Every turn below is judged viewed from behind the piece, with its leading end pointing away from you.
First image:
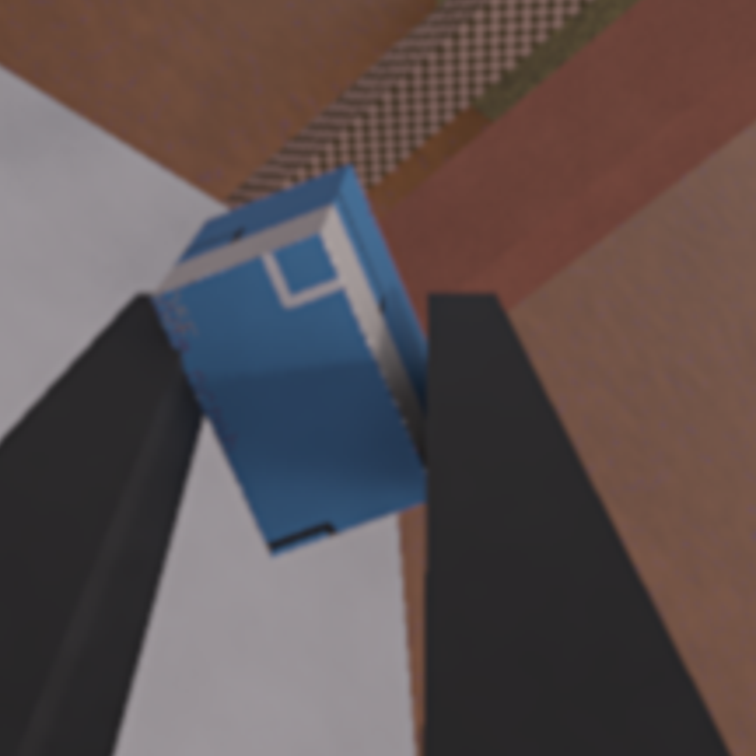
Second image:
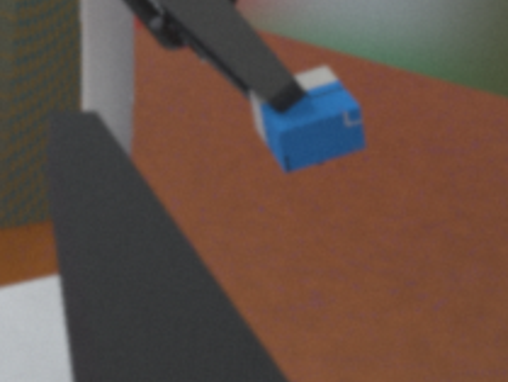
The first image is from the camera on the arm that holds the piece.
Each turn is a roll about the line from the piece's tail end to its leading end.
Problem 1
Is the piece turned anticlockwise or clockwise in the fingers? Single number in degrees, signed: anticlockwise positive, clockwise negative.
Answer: 22
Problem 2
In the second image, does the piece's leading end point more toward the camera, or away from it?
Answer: Toward
